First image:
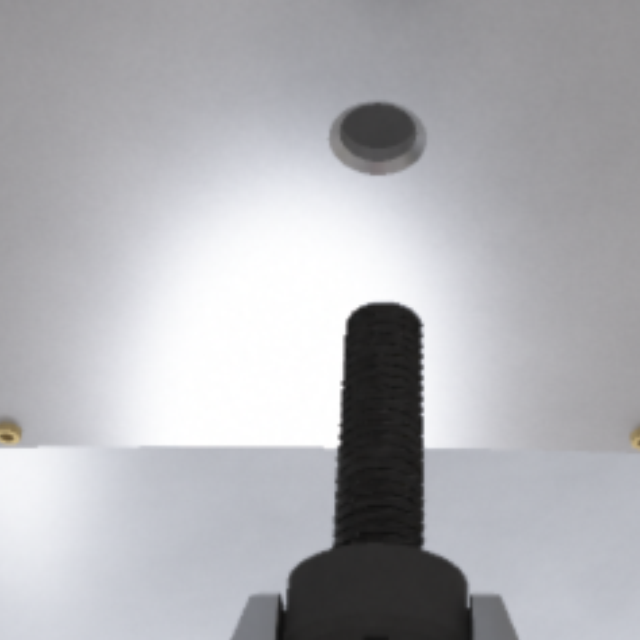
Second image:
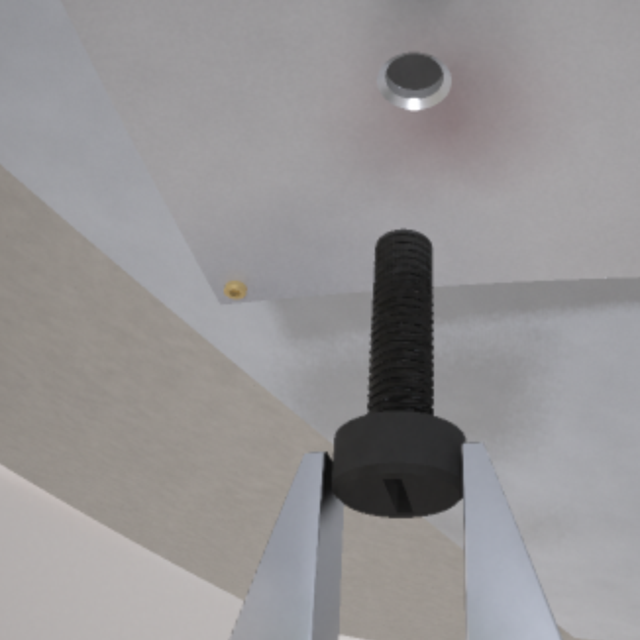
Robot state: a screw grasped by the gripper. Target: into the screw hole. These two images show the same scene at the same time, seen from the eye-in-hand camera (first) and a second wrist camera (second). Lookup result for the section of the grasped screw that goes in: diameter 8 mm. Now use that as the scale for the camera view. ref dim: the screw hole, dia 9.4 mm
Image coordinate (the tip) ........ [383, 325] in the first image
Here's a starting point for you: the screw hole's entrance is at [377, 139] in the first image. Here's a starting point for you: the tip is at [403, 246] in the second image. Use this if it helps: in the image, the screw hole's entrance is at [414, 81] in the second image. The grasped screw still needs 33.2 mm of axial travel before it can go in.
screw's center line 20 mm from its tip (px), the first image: [379, 495]
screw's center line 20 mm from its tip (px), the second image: [401, 373]
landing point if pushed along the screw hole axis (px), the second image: [408, 96]
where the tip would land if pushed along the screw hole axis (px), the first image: [389, 120]
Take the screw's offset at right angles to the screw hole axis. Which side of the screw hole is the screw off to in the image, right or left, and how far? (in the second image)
Left, 0.9 mm
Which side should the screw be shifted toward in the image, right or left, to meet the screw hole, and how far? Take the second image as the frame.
Right, 0.9 mm
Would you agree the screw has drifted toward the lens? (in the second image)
No
